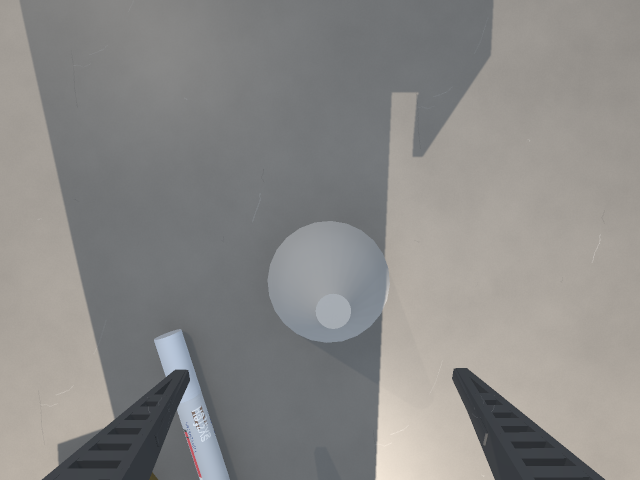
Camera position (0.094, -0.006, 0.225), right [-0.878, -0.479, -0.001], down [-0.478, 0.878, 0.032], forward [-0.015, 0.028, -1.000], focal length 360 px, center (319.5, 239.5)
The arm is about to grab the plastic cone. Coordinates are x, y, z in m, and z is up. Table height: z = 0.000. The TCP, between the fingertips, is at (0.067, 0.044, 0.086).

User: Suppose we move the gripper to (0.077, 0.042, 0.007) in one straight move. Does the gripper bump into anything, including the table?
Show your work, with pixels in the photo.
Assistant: Path of the gripper's tip: (321, 374) to (307, 310)
Height above the table: 0.086 m to 0.007 m
Nothing is in the way.
Answer: No
